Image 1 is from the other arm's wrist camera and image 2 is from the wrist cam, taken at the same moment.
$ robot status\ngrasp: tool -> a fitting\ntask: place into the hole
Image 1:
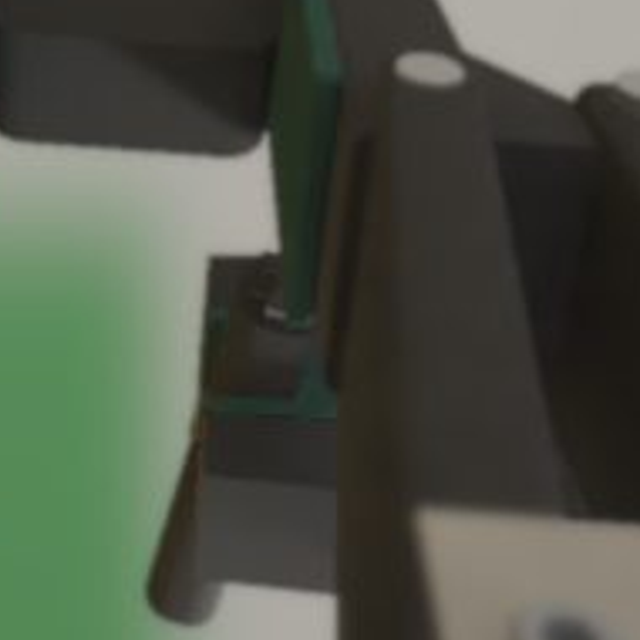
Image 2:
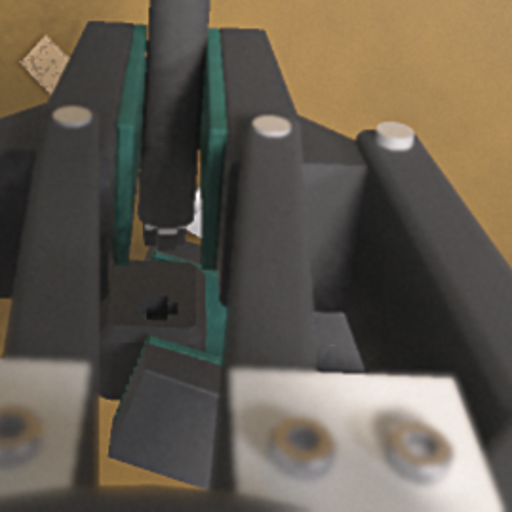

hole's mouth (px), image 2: (157, 307)
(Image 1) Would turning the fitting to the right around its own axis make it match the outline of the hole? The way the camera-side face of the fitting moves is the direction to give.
yes
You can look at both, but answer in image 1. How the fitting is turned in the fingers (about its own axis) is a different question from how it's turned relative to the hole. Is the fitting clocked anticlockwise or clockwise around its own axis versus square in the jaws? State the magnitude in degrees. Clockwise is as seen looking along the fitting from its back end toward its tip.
anticlockwise, 10°
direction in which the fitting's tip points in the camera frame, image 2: [-0.07, 0.97, 0.25]
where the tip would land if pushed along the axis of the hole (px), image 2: (157, 354)
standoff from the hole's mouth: 24 mm
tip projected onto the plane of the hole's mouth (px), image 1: (321, 111)
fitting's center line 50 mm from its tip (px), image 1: (205, 524)
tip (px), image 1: (292, 268)
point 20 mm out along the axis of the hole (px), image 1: (165, 231)
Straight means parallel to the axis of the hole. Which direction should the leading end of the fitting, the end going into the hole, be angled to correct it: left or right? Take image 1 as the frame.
left
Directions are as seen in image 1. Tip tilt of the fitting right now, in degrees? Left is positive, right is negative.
-6°
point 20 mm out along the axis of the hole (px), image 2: (161, 219)
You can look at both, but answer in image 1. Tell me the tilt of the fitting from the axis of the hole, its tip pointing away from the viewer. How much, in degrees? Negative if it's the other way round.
+1
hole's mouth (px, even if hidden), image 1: (179, 96)
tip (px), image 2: (163, 241)
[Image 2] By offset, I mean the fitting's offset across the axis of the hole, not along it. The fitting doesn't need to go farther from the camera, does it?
Yes, it does.
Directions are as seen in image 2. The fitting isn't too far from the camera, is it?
No, it isn't.
